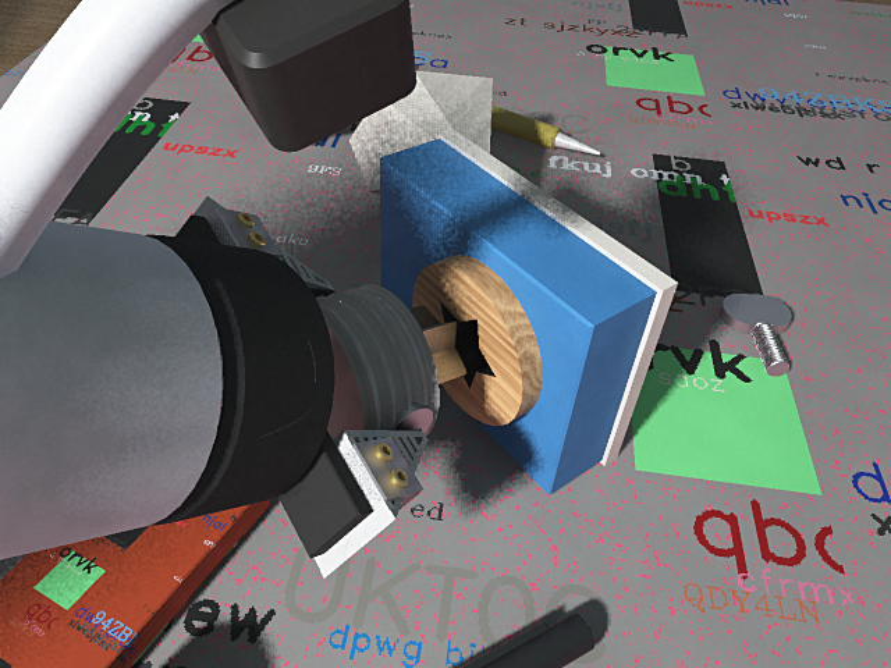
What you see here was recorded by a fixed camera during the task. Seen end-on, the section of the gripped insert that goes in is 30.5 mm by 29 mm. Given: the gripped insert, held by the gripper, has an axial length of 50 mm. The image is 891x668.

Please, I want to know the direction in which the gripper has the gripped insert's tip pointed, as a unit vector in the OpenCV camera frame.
[0.78, -0.25, 0.57]
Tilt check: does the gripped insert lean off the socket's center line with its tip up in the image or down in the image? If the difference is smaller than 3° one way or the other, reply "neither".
Down
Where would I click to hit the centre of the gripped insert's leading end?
(441, 345)
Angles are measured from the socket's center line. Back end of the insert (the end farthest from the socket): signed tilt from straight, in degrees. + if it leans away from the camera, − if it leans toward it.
-8°
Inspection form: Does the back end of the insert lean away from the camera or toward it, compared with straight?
The back end leans 8° toward the camera.
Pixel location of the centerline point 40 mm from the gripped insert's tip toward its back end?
(345, 377)
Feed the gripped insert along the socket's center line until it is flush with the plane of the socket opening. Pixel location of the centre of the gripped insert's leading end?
(454, 339)
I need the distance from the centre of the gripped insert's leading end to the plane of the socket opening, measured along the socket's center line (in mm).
6.2 mm
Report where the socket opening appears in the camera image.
(463, 346)
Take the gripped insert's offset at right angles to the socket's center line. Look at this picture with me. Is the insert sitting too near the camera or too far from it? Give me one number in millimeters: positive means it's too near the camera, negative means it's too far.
-3.4 mm
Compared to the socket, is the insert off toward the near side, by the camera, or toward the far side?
Toward the far side, 3.4 mm.
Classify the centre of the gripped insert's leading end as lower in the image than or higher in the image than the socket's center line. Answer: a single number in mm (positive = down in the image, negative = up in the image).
-3.8
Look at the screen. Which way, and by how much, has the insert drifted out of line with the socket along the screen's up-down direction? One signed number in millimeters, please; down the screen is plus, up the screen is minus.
-3.8 mm
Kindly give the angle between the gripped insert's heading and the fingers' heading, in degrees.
26°
